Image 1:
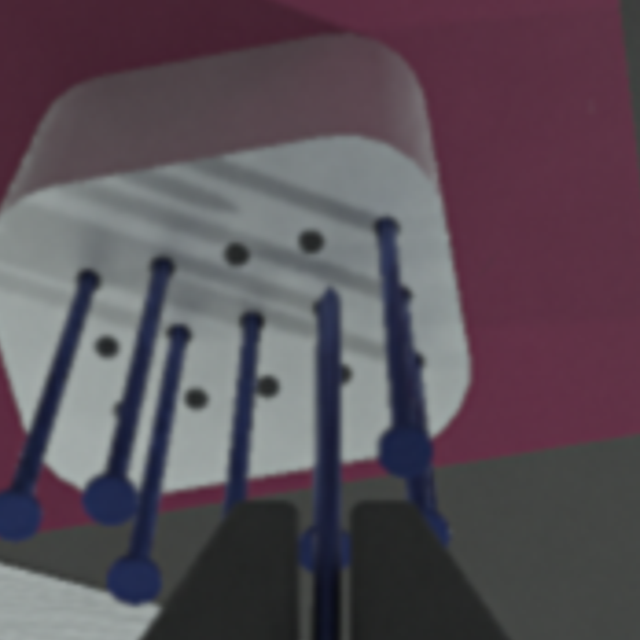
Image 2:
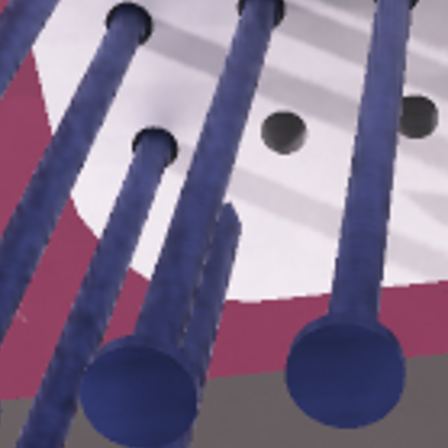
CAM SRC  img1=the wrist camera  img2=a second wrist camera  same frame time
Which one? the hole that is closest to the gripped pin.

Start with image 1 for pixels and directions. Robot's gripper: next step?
Move the gripped pin 2.2 mm left. Then push it straight in.
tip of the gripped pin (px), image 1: [330, 286]
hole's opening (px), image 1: [311, 241]
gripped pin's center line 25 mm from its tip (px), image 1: [329, 397]
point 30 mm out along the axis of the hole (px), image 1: [308, 363]
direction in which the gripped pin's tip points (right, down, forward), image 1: [0.01, -0.42, 0.91]
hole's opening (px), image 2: [284, 132]
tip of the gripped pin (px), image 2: [229, 203]
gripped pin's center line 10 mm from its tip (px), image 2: [209, 278]
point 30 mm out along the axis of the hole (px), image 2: [231, 351]
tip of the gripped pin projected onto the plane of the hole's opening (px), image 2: [250, 128]
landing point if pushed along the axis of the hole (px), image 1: [330, 243]
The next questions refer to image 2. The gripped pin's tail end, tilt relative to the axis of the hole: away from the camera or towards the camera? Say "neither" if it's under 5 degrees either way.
neither
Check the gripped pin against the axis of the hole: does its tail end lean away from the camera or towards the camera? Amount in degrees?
0 degrees
